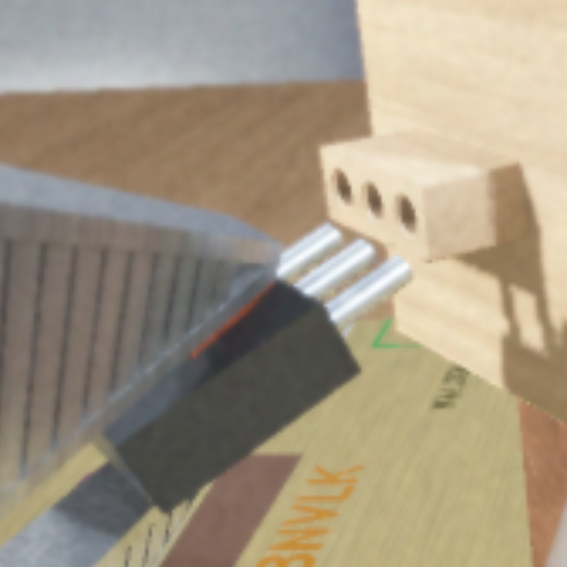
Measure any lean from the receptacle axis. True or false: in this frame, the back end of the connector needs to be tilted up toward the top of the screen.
True

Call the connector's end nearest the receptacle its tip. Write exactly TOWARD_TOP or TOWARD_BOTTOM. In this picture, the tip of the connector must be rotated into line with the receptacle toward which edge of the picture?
TOWARD_BOTTOM

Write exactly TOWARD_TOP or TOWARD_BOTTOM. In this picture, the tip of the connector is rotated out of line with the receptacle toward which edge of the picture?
TOWARD_TOP

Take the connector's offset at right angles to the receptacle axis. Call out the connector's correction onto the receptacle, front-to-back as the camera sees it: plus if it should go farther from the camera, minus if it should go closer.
+8.8 mm

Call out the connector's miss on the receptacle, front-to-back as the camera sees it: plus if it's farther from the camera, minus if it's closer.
-8.8 mm

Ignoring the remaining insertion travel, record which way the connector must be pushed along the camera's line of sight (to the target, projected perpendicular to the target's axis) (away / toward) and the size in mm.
Away, 8.8 mm

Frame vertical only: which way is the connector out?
Toward the bottom

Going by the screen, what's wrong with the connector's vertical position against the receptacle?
It's low

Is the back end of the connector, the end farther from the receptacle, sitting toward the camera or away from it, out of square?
Away from it

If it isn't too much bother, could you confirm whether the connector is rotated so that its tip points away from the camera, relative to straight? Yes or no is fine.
No

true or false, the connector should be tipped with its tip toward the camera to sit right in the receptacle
false
